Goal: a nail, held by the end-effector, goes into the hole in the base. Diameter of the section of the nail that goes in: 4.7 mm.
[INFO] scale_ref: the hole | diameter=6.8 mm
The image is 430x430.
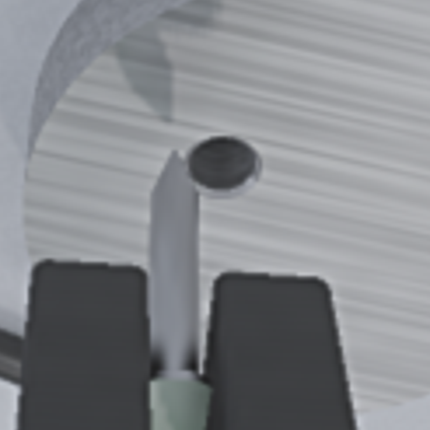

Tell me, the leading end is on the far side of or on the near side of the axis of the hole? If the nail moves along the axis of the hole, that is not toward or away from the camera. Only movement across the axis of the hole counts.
near side
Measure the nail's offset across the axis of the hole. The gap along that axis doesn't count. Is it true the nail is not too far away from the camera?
Yes
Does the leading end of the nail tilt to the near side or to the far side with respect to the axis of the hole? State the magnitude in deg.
0°
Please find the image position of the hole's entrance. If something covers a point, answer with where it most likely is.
(221, 168)
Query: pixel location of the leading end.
(174, 152)
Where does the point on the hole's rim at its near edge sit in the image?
(221, 140)
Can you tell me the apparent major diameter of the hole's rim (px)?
68
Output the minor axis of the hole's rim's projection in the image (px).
54
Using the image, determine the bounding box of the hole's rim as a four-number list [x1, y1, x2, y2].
[187, 141, 255, 194]
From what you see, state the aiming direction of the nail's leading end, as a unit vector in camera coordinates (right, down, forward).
[0.04, -0.71, 0.70]
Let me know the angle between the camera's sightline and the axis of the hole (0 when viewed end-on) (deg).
38
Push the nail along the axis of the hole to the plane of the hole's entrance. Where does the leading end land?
(174, 136)
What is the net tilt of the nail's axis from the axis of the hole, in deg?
0
